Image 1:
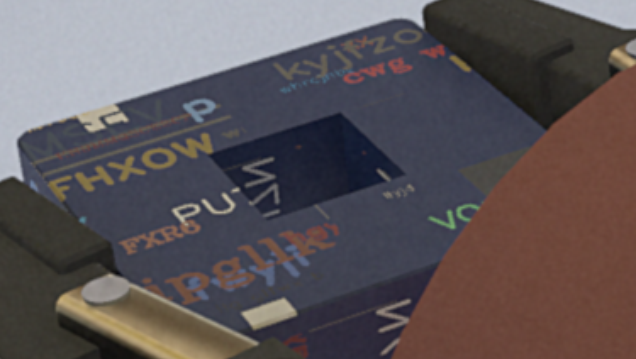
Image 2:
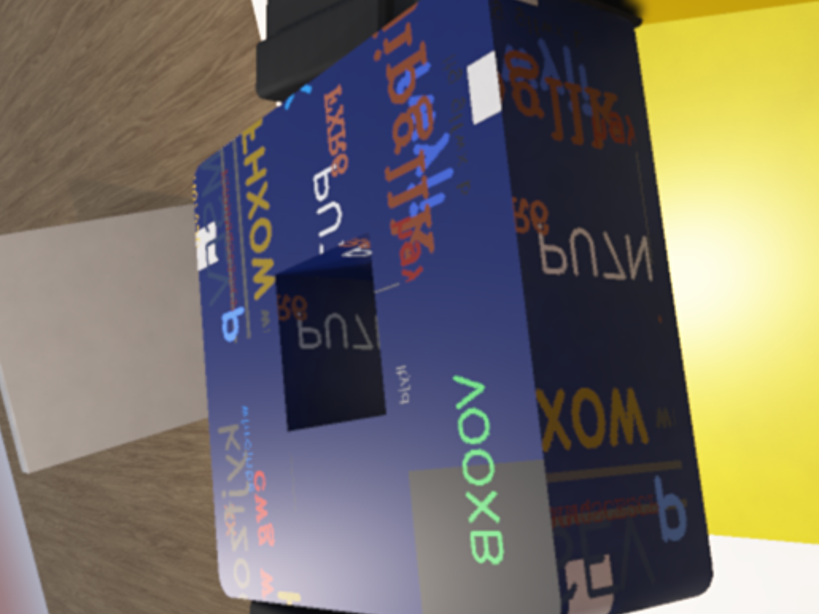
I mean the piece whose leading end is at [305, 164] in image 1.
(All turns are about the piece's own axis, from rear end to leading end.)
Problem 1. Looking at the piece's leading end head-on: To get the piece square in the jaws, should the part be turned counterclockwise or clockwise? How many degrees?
10° counterclockwise
